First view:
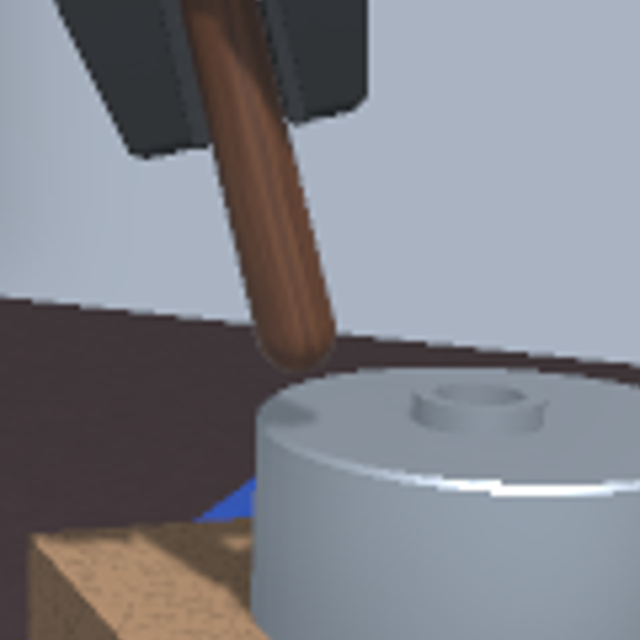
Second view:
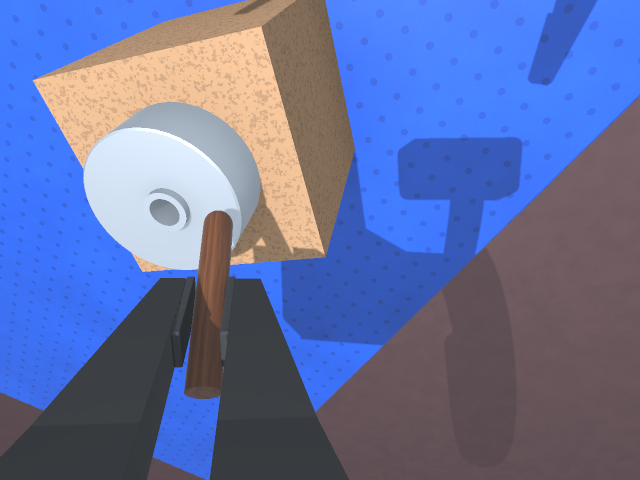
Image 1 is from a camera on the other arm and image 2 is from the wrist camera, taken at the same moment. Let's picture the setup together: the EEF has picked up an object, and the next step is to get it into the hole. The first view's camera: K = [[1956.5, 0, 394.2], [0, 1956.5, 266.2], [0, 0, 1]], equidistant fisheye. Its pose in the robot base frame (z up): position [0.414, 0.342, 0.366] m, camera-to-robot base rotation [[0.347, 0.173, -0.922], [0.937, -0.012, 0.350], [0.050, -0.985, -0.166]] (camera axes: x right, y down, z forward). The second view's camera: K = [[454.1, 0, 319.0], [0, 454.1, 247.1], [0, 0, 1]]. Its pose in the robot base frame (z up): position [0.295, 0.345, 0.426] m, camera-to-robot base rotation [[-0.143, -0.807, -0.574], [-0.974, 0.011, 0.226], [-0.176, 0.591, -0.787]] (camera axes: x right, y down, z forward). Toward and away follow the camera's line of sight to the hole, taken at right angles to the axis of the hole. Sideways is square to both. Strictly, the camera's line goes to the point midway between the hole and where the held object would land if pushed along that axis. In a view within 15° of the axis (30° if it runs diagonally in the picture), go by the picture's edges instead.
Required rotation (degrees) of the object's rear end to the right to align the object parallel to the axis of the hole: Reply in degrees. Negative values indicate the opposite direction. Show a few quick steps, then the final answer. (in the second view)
Tip at (219, 214)
50 mm back along its center line: (203, 385)
If it were straight, that would be at (131, 347)
The difference has a component of 84.8 px to the right
At about 4.75 px/mm, that's 84.8 / 4.75 = 17.9 mm
Its rear end leans asin(17.9 / 50) = 21° that way, so its tip points to the left
Answer: -21
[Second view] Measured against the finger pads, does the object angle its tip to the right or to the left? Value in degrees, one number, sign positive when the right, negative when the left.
0
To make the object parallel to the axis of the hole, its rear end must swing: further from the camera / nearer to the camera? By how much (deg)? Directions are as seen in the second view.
5° nearer
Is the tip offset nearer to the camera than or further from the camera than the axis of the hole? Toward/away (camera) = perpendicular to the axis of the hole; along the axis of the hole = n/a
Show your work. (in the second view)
The second view: tip at (219, 214), hole at (164, 212)
The first view: tip at (305, 371), hole at (480, 394)
Let g be the gap along the axis, d the offset away from the second view's camera, and s the offset to the right in the second view
s ≈ 12.7 mm
In the second view it looks -9.1 mm out along the axis: 0.68 g + 0.73 d - 0.05 s = -9.1
In the first view it looks 1.2 mm out along the axis: 0.97 g + 0.21 d + 0.09 s = 1.2
Solving: g = 3.2 mm, d = -14.6 mm
Answer: Nearer
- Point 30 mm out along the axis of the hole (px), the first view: (496, 106)
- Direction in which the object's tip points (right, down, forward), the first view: [0.24, 0.97, -0.07]
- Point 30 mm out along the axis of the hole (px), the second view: (111, 276)
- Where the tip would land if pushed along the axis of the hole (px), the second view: (223, 208)
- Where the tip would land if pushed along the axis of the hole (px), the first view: (304, 403)
